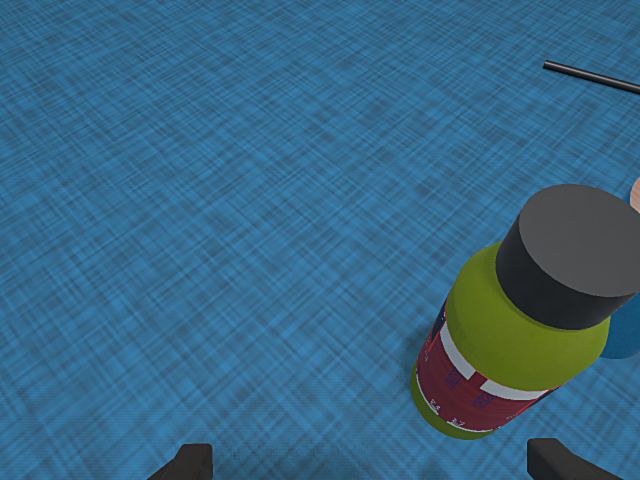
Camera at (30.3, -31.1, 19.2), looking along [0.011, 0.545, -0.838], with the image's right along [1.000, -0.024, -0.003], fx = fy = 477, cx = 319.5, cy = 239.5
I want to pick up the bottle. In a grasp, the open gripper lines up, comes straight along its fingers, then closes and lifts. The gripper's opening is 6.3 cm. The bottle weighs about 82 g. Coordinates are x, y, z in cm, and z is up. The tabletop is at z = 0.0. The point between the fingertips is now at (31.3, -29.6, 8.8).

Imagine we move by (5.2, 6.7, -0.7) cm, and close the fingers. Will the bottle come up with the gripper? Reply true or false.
true

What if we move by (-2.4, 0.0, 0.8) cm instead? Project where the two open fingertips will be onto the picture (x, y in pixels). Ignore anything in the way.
(75, 457) and (414, 451)

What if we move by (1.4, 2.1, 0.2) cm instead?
(285, 353) and (567, 349)
